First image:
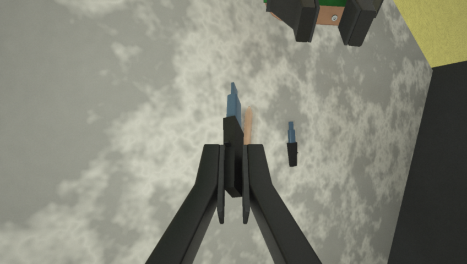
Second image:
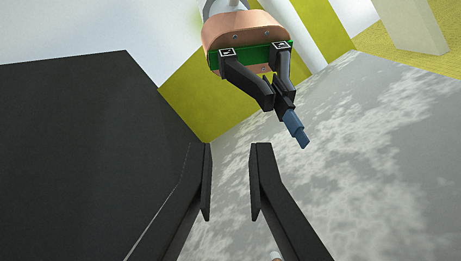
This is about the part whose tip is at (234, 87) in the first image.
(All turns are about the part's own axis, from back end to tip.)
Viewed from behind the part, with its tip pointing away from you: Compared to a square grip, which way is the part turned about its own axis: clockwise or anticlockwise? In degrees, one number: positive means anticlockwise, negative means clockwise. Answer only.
18

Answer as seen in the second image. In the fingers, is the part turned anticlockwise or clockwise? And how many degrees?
Clockwise, 18°
